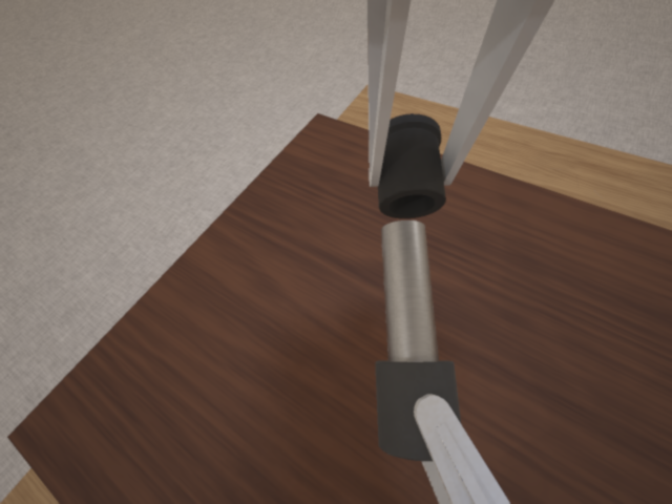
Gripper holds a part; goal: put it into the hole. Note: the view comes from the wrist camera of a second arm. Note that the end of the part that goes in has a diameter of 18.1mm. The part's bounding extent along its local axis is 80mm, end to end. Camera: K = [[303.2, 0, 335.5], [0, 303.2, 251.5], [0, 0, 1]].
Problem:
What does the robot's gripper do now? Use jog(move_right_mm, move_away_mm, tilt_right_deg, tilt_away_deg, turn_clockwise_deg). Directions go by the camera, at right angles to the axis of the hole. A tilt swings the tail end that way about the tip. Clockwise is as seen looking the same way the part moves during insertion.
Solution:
jog(4.4, -2.8, 0, 0, 0)

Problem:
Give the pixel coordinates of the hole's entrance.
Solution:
x=411, y=205

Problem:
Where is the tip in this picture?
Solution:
x=402, y=229

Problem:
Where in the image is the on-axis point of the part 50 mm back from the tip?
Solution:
x=412, y=355

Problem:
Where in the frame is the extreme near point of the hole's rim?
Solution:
x=411, y=195

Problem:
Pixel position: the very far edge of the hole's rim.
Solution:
x=412, y=215

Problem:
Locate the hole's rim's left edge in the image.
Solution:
x=388, y=208

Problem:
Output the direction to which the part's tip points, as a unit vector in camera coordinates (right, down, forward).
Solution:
[-0.01, -0.95, 0.31]

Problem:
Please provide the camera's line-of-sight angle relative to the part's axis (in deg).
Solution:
68 deg

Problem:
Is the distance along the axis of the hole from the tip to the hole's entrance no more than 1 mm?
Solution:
No

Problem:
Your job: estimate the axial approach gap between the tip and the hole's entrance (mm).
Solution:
8.9 mm

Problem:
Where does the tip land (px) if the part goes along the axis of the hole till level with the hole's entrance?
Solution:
x=401, y=209

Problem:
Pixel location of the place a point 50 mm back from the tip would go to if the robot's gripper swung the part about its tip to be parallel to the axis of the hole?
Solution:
x=412, y=355
